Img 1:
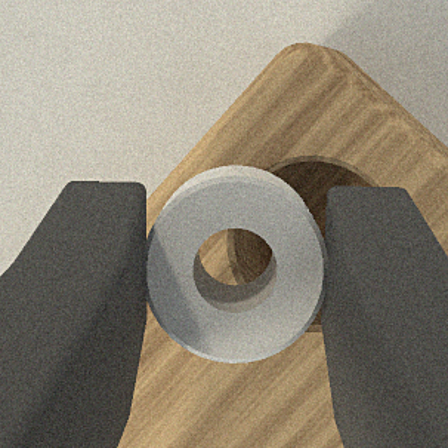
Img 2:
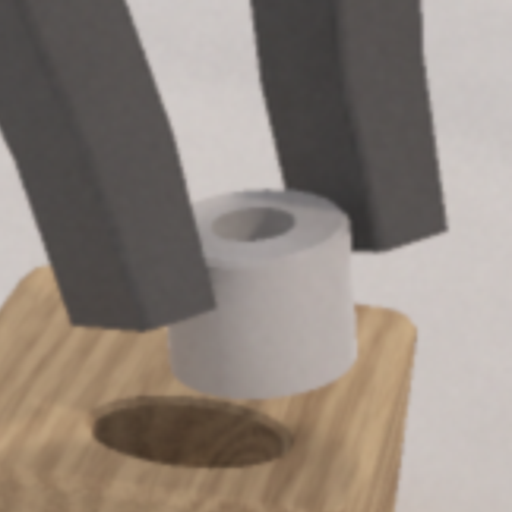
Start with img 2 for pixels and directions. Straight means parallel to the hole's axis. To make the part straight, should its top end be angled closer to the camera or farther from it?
It should be angled farther from the camera.

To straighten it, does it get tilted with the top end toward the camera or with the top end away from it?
Top away

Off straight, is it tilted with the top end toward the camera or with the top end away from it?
Top toward

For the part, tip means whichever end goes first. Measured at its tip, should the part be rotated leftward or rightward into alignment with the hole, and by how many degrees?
Leftward, 9°

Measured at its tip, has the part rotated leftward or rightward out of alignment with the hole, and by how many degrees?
Rightward, 9°

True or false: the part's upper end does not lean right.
true

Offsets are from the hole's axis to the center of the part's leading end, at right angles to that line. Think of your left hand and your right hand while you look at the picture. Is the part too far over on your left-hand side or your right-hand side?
It's too far over on the right-hand side.

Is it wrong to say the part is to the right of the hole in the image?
No

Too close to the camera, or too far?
Too far.

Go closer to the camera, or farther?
Closer.

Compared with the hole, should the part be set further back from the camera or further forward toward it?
Further forward
